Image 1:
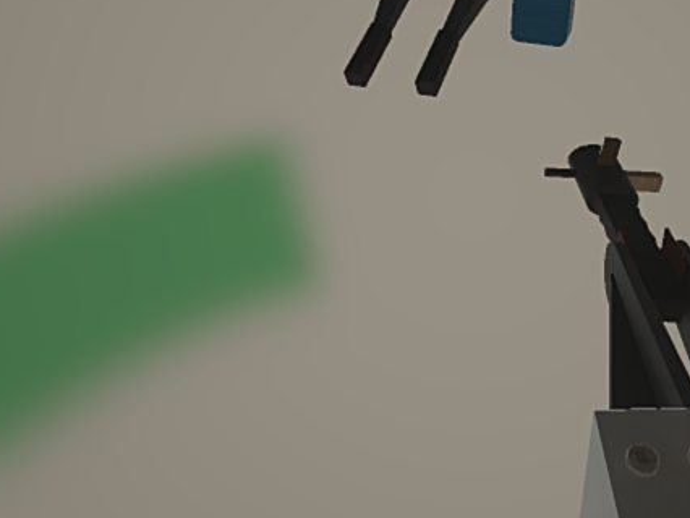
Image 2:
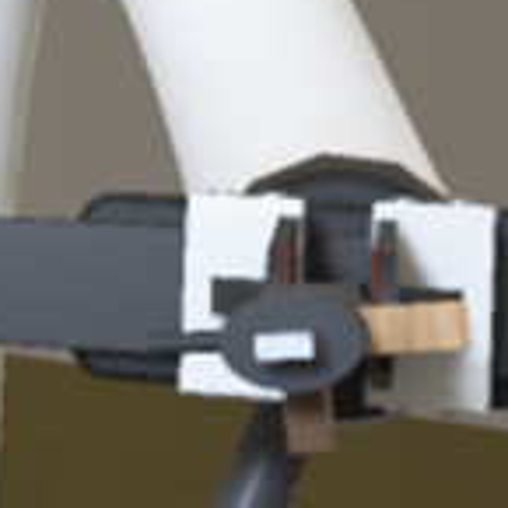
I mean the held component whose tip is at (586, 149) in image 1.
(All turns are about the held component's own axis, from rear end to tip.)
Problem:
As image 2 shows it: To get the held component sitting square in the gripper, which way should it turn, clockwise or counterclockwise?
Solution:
clockwise
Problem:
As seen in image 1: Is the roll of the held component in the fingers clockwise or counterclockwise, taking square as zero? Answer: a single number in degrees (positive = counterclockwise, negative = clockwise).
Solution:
-8
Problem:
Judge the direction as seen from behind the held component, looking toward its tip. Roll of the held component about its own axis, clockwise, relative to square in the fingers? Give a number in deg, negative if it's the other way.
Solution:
8
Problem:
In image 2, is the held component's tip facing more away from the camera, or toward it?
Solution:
toward
